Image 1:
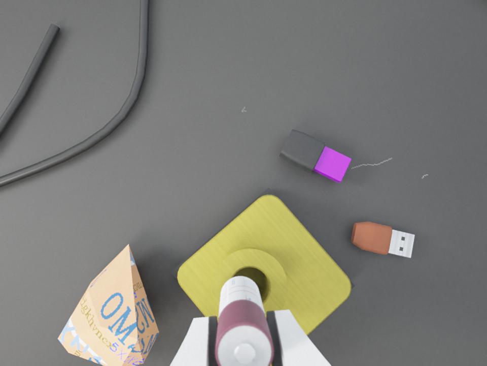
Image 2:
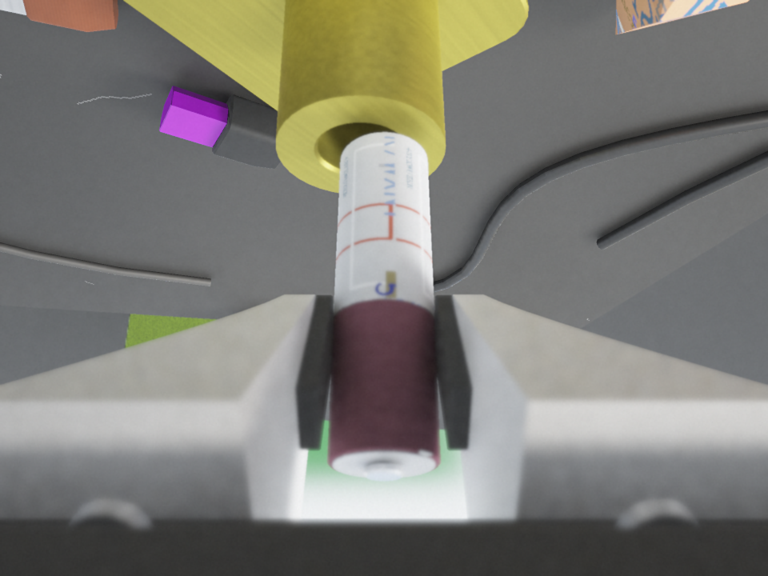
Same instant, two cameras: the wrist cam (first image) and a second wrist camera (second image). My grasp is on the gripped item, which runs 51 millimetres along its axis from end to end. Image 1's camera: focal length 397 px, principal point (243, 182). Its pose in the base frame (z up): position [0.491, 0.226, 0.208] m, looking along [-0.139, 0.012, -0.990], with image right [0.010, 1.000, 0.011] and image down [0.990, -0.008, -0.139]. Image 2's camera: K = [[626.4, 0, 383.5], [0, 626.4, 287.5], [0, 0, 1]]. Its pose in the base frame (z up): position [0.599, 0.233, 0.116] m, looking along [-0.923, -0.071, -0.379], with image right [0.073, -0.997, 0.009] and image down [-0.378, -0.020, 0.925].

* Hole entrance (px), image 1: (249, 287)
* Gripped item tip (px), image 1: (240, 295)
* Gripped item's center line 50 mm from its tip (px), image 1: (244, 352)
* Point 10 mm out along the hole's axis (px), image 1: (250, 290)
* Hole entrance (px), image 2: (361, 151)
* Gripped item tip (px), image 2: (383, 161)
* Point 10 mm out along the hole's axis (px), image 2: (360, 202)
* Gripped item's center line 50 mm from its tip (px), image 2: (383, 466)
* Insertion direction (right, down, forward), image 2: [-0.01, -0.93, 0.38]
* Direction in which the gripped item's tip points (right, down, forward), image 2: [0.00, -0.87, 0.50]
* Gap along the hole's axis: 0.0035 m
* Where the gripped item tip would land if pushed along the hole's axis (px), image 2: (383, 143)
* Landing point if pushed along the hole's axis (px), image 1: (240, 294)
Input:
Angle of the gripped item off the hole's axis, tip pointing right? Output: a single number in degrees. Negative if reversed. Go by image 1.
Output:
-1
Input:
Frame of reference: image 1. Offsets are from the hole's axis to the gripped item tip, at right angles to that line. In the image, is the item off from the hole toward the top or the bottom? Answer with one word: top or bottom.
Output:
bottom
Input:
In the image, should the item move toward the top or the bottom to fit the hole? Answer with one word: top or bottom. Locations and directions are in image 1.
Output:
top
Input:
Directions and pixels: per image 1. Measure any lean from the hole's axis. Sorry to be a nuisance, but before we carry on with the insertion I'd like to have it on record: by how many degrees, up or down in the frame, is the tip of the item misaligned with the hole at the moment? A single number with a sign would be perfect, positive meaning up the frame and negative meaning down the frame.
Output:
+8°
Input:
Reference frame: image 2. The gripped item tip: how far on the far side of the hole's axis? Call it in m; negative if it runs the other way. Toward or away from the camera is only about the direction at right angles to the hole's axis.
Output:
-0.0022
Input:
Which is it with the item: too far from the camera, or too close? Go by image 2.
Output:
Too close to the camera, 2.2 mm.
